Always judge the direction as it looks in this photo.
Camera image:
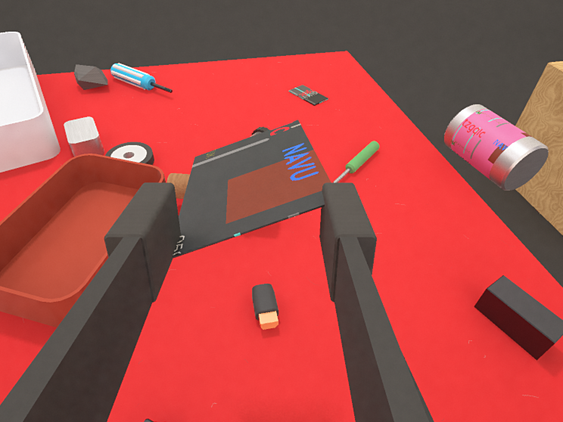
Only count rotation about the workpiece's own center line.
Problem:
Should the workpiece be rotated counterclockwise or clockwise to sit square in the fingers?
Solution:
Clockwise
